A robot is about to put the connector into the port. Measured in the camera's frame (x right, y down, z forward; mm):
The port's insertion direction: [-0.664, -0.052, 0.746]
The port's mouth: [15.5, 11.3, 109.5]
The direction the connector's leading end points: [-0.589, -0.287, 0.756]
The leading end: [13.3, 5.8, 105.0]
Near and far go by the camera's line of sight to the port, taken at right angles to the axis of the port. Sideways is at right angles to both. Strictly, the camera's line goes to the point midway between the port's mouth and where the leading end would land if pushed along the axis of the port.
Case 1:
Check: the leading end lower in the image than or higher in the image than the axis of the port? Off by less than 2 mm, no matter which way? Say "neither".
higher

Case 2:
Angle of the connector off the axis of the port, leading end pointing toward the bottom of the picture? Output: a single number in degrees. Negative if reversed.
-14

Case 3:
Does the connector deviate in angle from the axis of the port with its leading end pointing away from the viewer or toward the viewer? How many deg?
2 deg away

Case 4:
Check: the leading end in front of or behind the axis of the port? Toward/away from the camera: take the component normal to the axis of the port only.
in front
